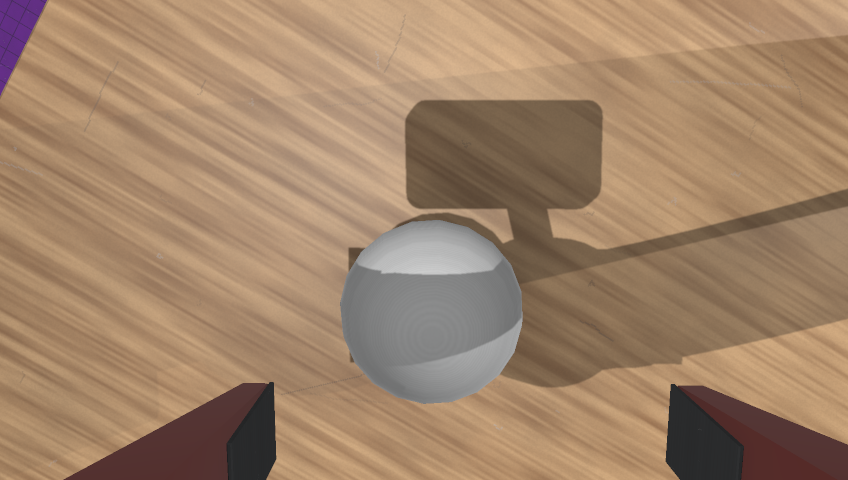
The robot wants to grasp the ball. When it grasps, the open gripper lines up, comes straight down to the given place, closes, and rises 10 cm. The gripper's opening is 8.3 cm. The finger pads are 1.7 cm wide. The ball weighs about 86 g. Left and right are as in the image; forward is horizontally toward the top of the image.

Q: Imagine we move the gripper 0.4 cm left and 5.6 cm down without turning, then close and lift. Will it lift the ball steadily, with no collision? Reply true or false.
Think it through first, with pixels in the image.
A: Open fingertips: (310, 338) and (578, 339)
Their height above the table: 6.3 cm
Way in: clear.
The fingers overlap it by 0.2 cm from their tips.
They meet a corner or a slope.
That's too steep for friction to hold.
Answer: false

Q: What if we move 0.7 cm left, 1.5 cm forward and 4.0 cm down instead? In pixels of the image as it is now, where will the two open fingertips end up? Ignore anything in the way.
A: (286, 303) and (585, 304)

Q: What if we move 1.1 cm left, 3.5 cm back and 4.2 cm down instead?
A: (280, 469) and (564, 471)

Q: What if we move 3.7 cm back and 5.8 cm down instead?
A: (326, 447) and (585, 449)

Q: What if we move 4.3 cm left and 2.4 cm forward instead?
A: (63, 312) and (466, 314)

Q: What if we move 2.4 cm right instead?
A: (390, 421) and (783, 423)

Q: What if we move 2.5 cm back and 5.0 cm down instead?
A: (320, 425) and (594, 426)

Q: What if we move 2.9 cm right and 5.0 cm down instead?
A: (416, 344) and (694, 346)
